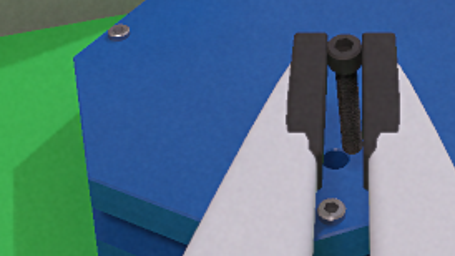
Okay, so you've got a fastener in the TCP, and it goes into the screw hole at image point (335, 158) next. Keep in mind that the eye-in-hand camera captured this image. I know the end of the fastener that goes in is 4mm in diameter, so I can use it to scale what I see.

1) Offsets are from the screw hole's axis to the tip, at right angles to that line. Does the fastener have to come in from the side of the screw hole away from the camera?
No
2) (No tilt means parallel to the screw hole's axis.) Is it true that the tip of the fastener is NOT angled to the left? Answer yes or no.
yes
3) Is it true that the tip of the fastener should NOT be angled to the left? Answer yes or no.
no
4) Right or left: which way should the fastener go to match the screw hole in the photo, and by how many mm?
Left, 3 mm
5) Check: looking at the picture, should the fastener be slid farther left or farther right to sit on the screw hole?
Farther left
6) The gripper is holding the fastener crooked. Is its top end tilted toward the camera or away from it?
toward
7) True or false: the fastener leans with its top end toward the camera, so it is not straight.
True
